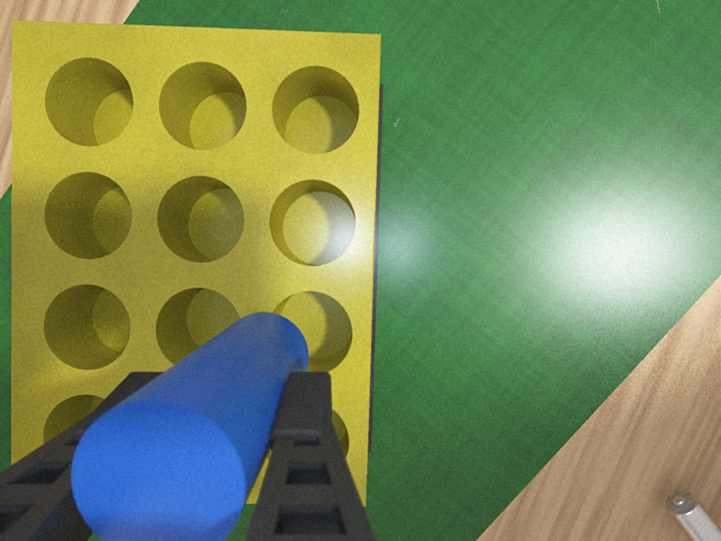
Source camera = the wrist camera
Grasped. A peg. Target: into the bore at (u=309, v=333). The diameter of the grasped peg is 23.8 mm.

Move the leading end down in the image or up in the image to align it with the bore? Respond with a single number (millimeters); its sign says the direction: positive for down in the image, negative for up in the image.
-4.9
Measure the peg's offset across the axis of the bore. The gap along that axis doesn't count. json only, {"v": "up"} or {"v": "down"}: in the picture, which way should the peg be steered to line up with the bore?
{"v": "up"}
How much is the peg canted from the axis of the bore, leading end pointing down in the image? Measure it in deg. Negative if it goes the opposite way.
-5
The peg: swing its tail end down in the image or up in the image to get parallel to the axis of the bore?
up
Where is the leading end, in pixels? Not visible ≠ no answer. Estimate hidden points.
(264, 355)
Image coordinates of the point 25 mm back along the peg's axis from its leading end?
(233, 393)
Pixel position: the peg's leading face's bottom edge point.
(266, 397)
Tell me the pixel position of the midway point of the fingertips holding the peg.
(232, 393)
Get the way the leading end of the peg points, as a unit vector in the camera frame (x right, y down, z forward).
[0.02, -0.12, 0.99]
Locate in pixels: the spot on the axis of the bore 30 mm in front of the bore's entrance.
(292, 359)
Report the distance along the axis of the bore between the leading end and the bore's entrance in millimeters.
Hard to tell from nearly end-on: probably 1 to 13 mm. A look from the side would help.
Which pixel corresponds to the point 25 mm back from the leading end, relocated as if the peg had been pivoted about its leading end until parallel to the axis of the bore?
(237, 383)
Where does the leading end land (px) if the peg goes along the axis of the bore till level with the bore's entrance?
(269, 351)
